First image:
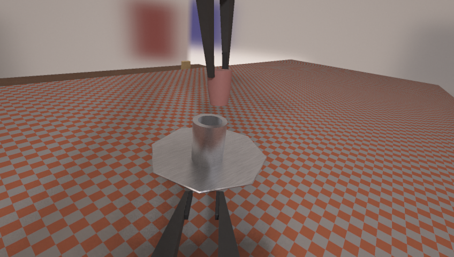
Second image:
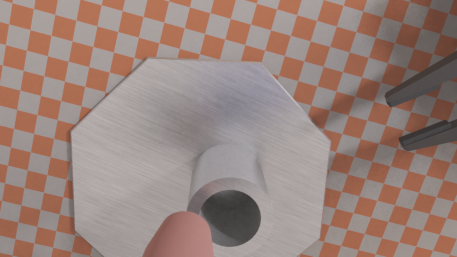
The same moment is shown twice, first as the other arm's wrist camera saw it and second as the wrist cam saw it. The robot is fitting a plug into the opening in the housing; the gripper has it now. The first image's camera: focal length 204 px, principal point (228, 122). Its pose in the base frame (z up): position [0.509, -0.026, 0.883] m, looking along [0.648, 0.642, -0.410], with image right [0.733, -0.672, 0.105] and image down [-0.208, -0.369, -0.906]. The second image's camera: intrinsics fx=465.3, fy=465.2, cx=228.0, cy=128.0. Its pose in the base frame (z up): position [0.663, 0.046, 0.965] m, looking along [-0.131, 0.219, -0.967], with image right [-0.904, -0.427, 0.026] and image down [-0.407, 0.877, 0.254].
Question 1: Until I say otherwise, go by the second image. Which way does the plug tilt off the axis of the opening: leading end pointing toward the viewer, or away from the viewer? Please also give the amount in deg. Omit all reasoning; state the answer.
6° toward

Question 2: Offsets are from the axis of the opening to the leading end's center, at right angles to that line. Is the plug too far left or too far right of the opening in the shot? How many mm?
Left, 16.2 mm
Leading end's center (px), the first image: (218, 103)
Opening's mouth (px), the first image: (210, 120)
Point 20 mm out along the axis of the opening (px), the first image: (211, 100)
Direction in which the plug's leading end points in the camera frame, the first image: [-0.04, 0.95, 0.32]
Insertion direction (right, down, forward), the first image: [-0.11, 0.91, 0.41]
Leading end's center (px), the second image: (185, 233)
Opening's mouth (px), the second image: (230, 218)
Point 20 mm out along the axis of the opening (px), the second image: (231, 244)
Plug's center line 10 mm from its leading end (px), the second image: (181, 250)
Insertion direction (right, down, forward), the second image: [-0.03, -0.25, 0.97]
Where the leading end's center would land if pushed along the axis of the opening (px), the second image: (187, 217)
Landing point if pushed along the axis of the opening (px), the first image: (217, 115)
